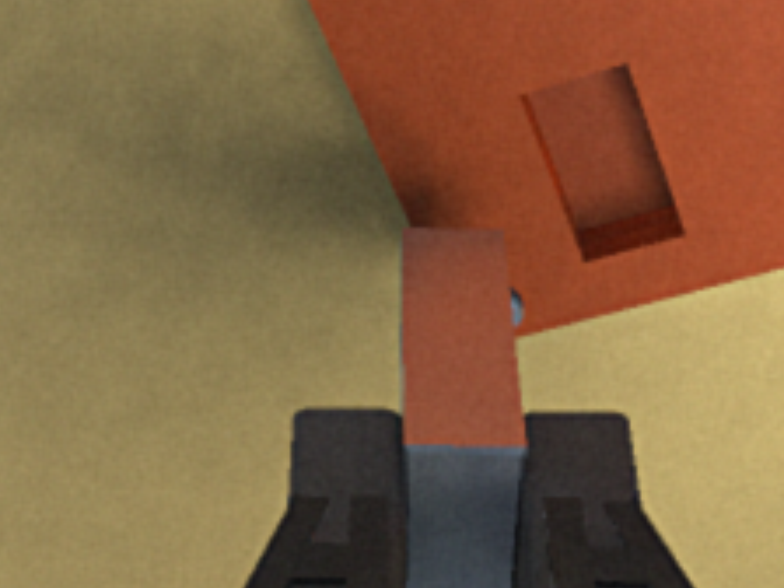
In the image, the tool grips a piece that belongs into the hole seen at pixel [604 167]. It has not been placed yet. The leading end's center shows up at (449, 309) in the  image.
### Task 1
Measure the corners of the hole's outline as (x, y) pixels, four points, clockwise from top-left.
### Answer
(519, 95), (627, 63), (686, 235), (583, 263)
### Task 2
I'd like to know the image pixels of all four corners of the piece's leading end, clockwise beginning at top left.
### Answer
(406, 229), (497, 230), (488, 384), (403, 383)
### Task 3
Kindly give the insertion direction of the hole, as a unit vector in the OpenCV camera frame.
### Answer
[0.04, -0.52, 0.85]
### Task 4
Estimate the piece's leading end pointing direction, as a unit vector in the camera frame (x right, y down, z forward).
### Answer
[0.01, -0.52, 0.86]
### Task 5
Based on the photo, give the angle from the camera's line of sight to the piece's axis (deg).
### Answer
39 degrees
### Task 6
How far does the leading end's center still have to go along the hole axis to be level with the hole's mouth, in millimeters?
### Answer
8.7 mm
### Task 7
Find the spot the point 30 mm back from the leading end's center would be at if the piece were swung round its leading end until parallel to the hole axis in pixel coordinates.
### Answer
(450, 521)
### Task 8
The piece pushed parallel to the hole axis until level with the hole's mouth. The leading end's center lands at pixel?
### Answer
(448, 259)
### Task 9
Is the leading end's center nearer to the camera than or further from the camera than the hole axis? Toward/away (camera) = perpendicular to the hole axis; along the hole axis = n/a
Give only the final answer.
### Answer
Further
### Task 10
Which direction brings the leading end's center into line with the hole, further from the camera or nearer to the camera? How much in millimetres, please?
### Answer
Nearer, 10.9 mm
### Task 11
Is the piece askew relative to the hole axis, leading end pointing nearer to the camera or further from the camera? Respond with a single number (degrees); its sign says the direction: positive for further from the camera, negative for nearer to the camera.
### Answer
0
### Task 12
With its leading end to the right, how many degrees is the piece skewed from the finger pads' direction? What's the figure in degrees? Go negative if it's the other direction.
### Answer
0
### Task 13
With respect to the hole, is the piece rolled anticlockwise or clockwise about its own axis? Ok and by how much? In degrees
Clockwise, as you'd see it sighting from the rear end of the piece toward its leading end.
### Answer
Clockwise, 21 degrees
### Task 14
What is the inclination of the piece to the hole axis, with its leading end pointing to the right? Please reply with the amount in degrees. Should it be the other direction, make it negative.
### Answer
-2
